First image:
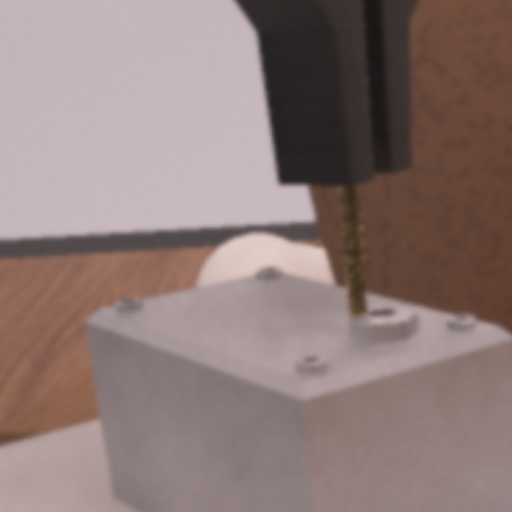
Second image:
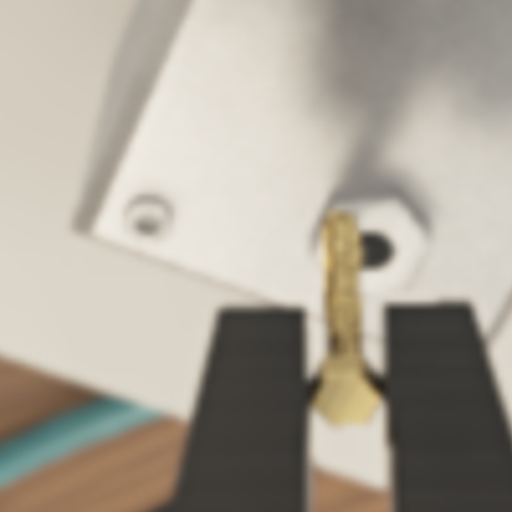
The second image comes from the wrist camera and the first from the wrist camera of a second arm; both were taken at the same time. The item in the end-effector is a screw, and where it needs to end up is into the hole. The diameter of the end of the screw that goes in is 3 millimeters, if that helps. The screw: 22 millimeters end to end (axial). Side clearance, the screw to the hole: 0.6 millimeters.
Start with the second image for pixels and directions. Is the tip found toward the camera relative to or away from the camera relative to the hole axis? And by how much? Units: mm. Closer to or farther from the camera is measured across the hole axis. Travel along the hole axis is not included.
toward, 2.7 mm
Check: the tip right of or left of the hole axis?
left
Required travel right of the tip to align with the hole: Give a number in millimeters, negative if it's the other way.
+2.5
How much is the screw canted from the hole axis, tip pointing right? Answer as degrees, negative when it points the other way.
-1.6
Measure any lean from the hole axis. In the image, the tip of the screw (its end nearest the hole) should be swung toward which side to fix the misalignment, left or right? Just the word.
right
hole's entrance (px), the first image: (383, 312)
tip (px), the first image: (358, 314)
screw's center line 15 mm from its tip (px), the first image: (350, 206)
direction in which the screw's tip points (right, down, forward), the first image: [0.05, 0.91, 0.40]
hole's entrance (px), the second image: (370, 250)
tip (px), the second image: (340, 224)
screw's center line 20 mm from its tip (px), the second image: (345, 380)
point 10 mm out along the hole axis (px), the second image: (371, 326)
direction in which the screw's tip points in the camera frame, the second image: [0.05, -0.45, 0.89]
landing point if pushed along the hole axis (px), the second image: (340, 223)
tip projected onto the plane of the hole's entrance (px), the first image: (358, 315)
